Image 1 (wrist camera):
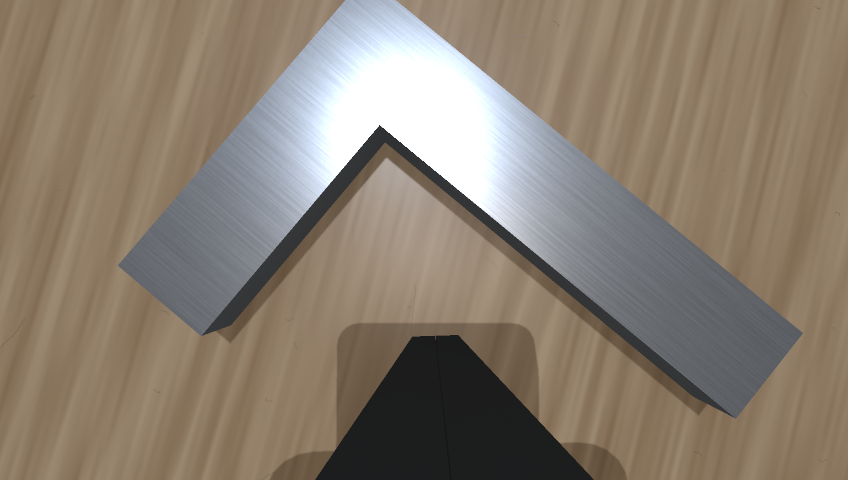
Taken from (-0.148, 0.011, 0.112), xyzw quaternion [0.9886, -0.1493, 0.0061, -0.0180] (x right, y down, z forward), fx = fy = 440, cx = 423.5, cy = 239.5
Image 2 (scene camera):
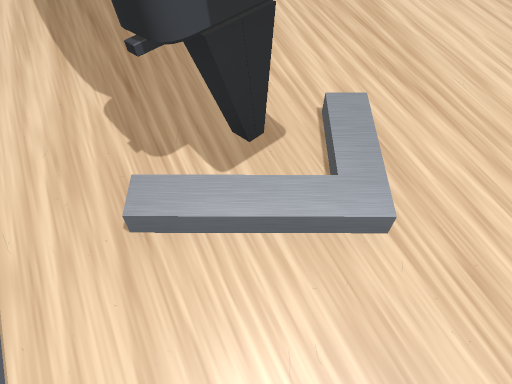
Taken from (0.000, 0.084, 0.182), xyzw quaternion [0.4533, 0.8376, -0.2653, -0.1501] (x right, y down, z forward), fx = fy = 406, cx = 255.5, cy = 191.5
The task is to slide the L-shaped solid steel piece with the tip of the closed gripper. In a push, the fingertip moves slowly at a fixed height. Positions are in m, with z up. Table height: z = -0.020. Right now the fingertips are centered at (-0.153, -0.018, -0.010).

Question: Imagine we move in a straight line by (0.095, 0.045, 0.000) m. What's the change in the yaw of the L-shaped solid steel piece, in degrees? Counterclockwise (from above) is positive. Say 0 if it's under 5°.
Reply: 43

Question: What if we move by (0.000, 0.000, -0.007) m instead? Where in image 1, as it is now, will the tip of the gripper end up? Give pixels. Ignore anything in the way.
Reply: (435, 357)
